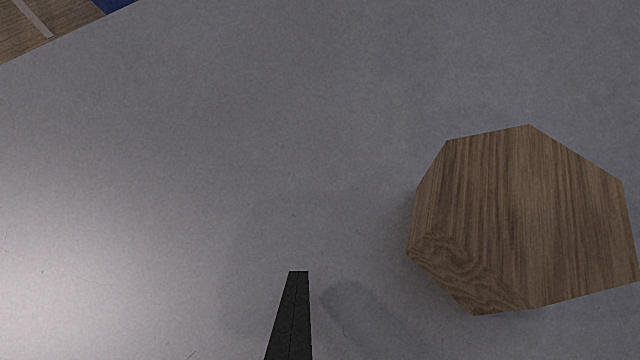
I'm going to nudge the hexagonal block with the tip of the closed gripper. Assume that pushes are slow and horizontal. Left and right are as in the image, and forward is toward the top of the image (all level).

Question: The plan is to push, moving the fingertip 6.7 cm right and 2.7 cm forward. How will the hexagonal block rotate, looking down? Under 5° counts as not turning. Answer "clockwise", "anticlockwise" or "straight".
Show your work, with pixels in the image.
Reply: The push goes from (299, 281) to (444, 220).
In the image, it goes mostly right.
The center of mass is at (500, 221). Projected to the push's height, it's at (491, 227).
The push's line passes above the center of mass.
Pushing right, above the center of mass, turns it clockwise.
Answer: clockwise
